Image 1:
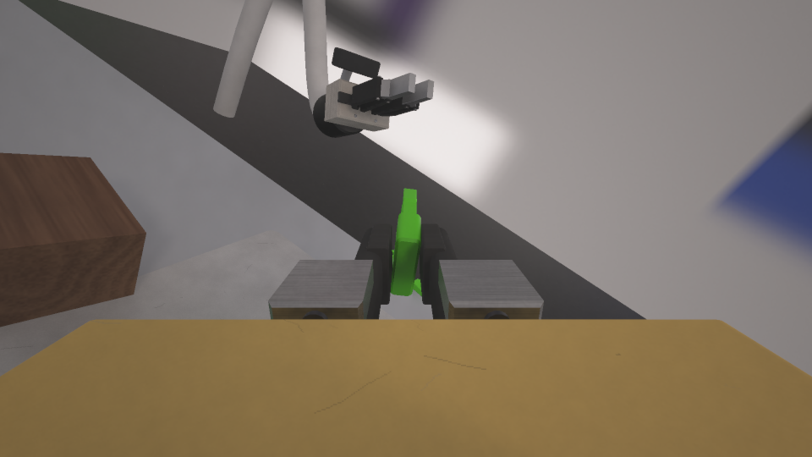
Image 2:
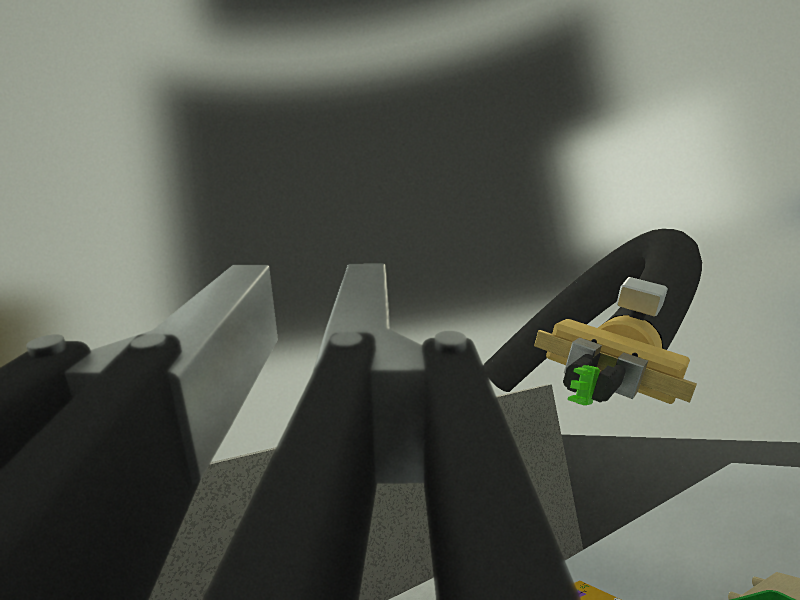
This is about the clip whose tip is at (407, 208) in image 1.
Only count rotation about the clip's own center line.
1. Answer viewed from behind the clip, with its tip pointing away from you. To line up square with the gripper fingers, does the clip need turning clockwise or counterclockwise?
Counterclockwise
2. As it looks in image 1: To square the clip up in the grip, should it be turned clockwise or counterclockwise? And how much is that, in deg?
7° counterclockwise
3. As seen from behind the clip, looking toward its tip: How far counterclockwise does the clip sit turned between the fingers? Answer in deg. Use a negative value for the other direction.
-7
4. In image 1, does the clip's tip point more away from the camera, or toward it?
Away
